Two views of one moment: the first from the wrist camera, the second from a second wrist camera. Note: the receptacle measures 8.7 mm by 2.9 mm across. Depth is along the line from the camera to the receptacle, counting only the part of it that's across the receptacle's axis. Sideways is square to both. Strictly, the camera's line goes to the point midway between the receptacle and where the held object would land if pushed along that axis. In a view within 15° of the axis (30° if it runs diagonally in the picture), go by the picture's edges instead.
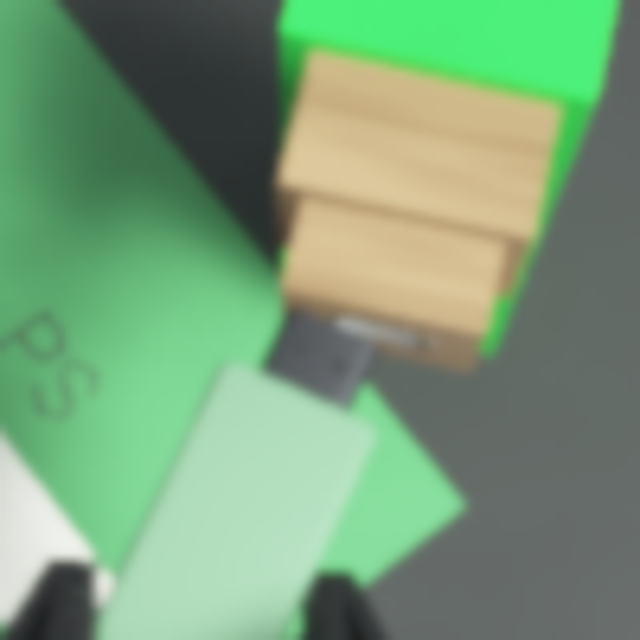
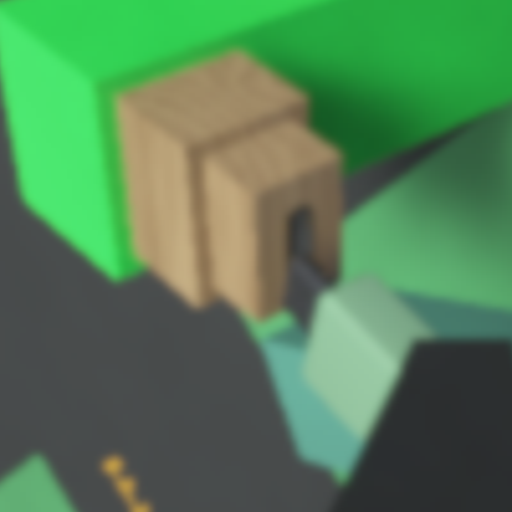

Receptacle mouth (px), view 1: (379, 332)
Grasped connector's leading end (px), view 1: (334, 327)
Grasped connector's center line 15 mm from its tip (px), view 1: (257, 490)
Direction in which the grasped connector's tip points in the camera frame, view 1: [0.41, -0.88, 0.24]
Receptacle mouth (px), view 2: (300, 241)
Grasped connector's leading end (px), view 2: (293, 279)
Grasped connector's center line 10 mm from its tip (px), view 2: (354, 343)
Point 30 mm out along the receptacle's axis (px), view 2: (502, 396)
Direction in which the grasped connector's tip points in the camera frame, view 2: [-0.69, -0.65, 0.32]
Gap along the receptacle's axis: 1 mm
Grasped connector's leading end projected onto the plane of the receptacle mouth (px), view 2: (287, 275)
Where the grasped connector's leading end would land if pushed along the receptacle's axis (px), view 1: (337, 316)

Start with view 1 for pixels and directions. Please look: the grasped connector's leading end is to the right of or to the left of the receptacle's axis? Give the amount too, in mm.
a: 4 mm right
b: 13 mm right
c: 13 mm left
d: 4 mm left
d

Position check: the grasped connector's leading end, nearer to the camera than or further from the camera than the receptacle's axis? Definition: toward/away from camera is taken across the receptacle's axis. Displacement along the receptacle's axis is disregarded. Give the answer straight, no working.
Nearer

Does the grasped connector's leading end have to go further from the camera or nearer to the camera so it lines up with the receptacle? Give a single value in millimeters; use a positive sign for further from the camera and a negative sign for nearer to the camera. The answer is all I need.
2

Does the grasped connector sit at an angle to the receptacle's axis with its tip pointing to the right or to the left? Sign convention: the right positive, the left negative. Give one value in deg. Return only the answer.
12

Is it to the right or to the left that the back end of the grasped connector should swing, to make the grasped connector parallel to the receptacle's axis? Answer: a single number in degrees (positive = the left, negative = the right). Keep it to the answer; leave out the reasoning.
-12

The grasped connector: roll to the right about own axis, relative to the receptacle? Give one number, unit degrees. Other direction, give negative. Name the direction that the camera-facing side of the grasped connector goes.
3
